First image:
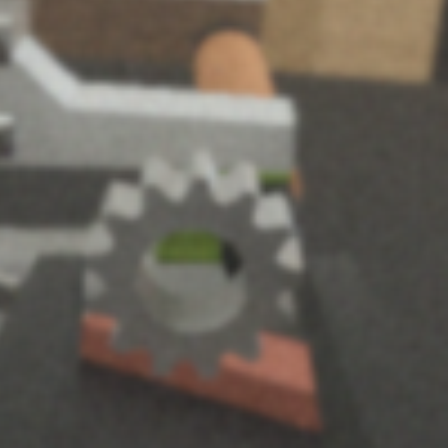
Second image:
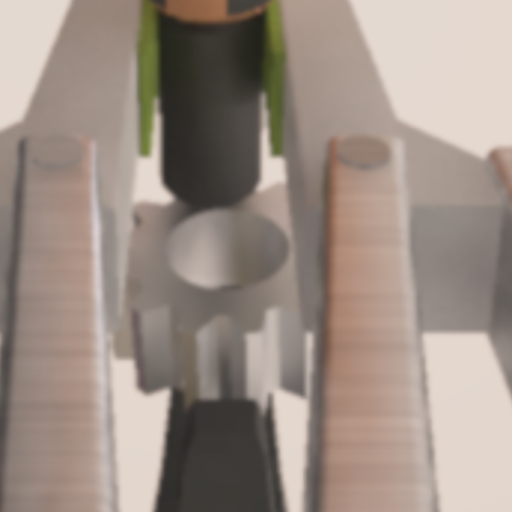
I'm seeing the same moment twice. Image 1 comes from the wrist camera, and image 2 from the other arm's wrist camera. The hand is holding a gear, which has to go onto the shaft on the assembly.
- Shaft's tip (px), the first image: (265, 260)
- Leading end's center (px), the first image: (193, 248)
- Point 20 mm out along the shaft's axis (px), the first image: (277, 323)
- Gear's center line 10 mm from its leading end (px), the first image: (192, 276)
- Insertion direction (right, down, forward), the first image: [0.01, -0.35, 0.94]
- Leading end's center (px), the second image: (227, 247)
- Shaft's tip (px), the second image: (210, 188)
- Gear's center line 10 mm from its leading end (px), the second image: (229, 313)
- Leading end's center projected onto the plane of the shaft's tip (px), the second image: (227, 242)
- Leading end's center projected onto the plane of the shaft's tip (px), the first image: (193, 246)

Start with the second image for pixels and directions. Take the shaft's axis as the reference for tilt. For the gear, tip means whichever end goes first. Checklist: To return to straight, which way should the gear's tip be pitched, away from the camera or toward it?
The tip should be pitched 1.5° toward the camera.

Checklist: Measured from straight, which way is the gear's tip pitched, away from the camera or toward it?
The tip is pitched 1.5° away from the camera.

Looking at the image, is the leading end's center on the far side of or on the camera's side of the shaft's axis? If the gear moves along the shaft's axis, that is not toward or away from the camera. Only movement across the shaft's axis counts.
Camera's side

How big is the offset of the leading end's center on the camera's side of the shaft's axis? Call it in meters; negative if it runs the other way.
0.0104
